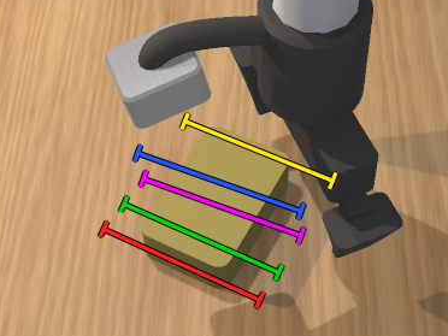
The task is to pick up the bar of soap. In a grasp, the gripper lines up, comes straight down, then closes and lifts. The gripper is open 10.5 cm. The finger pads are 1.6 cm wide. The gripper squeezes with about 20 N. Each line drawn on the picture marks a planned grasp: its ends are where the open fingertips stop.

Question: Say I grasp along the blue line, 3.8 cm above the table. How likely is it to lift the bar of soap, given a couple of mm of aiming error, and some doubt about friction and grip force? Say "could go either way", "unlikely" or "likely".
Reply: unlikely
